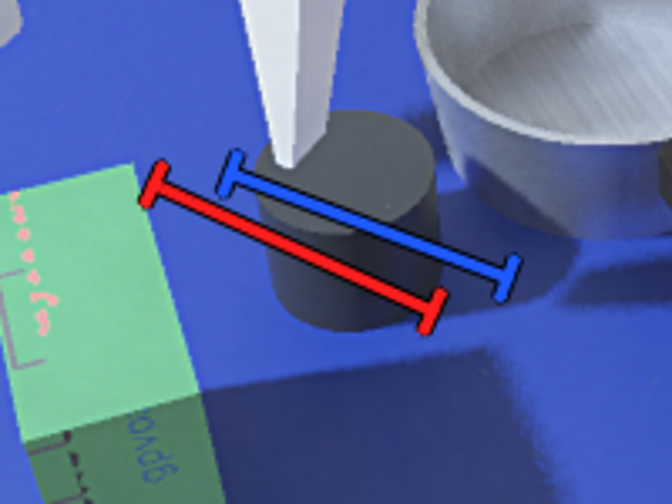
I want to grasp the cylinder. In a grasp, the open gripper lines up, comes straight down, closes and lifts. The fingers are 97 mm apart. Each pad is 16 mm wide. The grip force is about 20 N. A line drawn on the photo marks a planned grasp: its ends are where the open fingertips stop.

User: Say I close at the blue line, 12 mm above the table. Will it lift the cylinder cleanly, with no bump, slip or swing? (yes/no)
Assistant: yes
